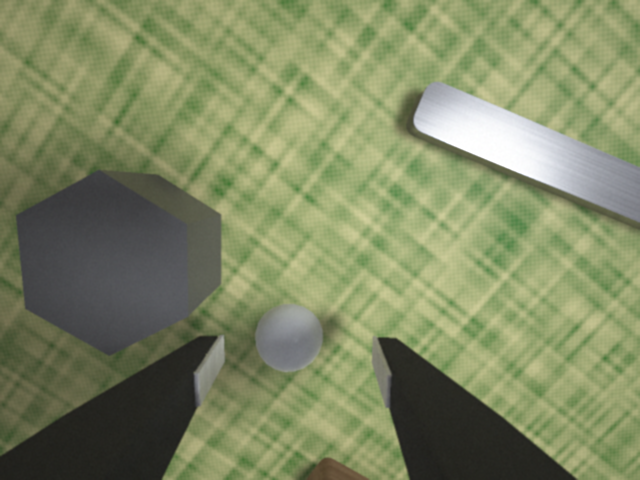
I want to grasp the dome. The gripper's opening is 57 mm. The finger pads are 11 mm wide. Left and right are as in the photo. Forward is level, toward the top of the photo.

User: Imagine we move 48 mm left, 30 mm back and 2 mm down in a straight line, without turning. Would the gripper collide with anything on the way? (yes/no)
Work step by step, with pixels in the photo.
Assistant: Path of the gripper's tip: (298, 348) to (180, 415)
Height above the table: 33 mm to 31 mm
Nothing is in the way.
Answer: no
